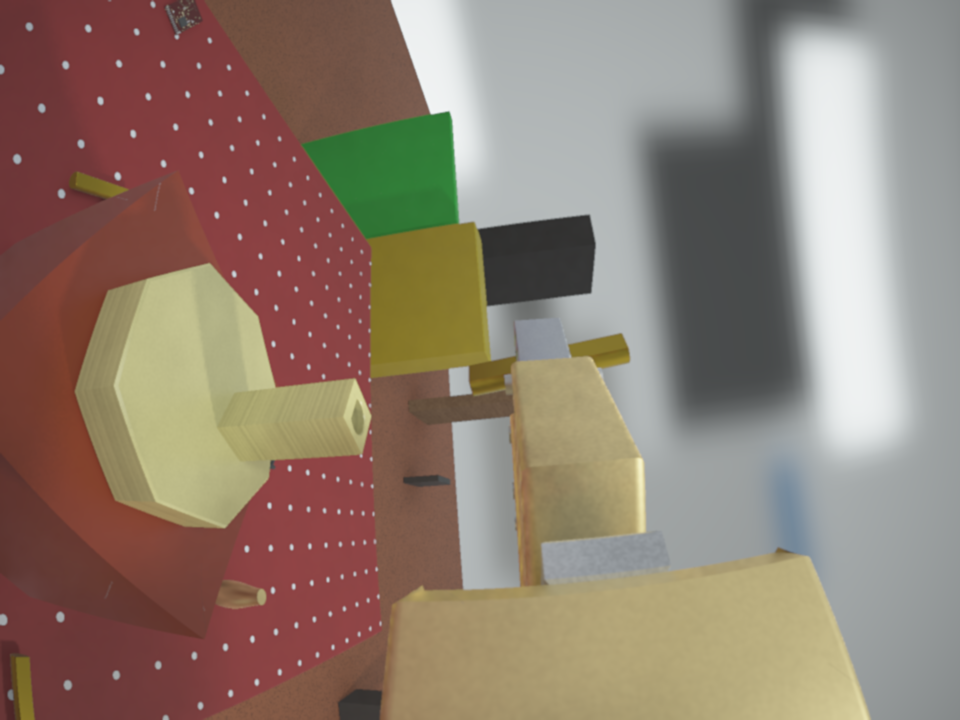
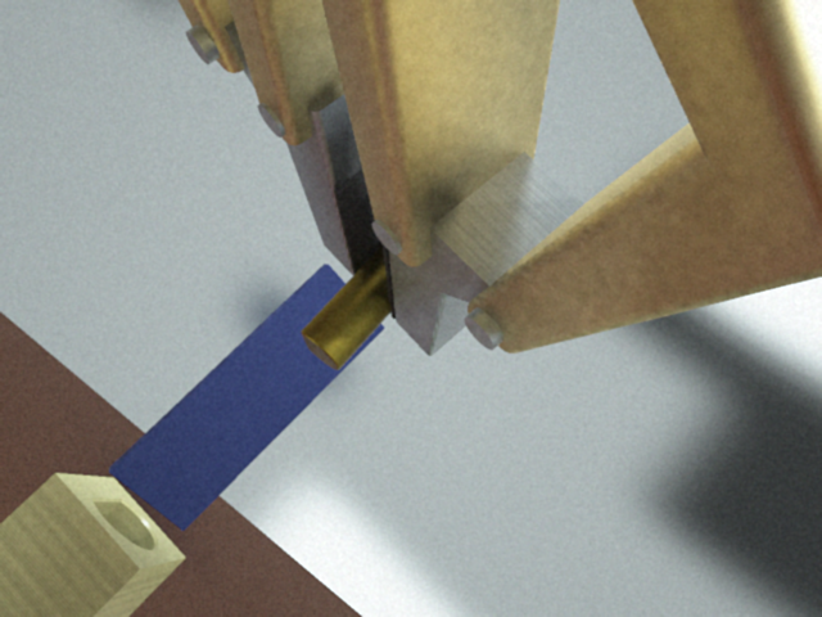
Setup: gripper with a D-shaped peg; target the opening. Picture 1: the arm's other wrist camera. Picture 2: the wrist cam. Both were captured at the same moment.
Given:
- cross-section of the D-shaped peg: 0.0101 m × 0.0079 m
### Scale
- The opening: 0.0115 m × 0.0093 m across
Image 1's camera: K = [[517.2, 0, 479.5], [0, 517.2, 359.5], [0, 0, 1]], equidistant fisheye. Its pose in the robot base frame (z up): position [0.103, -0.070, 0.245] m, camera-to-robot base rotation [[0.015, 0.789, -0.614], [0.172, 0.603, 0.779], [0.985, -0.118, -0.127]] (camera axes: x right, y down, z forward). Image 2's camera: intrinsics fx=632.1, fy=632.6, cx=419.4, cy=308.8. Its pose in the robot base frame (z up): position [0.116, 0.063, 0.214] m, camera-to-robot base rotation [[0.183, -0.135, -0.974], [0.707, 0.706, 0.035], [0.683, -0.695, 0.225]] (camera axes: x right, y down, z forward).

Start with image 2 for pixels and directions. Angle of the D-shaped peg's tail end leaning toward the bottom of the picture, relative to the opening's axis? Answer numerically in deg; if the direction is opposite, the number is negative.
-3

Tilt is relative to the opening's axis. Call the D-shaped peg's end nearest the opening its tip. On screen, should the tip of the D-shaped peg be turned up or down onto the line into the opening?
up

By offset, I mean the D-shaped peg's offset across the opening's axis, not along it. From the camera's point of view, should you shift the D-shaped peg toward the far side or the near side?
The near side

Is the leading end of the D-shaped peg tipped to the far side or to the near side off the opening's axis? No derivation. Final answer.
Near side

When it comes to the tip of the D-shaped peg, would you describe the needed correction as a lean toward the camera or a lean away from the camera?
Away

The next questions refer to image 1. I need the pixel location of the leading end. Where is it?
[470, 380]

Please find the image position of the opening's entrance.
[358, 416]

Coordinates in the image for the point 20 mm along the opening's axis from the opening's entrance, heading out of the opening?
[419, 410]

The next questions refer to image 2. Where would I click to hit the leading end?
[316, 350]

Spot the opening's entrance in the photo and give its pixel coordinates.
[125, 518]

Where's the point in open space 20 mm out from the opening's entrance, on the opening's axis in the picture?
[233, 413]

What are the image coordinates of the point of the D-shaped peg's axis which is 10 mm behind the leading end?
[355, 308]

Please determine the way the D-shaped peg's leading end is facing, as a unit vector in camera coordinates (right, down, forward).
[-0.63, 0.72, -0.30]

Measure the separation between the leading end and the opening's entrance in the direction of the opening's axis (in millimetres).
35.6 mm

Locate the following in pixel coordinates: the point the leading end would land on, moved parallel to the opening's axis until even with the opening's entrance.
[151, 513]

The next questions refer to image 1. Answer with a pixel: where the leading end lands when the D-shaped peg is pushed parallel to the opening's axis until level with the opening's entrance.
[363, 392]

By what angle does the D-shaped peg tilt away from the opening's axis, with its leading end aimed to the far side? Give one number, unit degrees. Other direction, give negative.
0

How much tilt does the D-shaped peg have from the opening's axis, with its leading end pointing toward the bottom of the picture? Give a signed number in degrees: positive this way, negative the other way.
5

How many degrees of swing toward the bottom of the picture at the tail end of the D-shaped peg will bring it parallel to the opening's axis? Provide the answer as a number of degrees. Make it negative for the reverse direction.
5
